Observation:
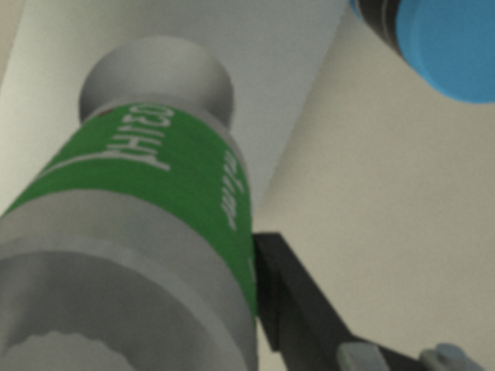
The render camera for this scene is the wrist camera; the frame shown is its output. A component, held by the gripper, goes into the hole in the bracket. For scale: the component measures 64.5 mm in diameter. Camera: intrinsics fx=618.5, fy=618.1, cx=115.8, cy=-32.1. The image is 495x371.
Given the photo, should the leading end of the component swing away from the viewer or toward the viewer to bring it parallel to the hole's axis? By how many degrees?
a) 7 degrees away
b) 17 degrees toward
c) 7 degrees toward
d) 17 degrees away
b
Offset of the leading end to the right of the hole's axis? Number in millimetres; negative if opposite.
-5.4
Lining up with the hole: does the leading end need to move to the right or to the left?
Right
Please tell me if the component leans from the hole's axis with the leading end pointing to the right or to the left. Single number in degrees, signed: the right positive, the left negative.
10
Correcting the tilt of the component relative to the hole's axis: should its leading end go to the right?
No
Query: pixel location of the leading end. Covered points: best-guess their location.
(154, 184)
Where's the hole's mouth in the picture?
(157, 109)
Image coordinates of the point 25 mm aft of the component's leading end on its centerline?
(143, 215)
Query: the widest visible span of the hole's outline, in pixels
158
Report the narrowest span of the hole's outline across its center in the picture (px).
139
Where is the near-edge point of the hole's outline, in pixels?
(146, 37)
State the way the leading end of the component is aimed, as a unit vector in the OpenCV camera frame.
[0.19, -0.04, 0.98]
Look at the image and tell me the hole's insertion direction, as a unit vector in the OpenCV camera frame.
[-0.03, -0.30, 0.95]
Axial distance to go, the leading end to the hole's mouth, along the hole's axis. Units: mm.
49.8 mm
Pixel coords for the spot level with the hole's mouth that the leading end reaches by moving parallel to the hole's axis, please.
(144, 109)
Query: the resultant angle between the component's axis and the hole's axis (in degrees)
20
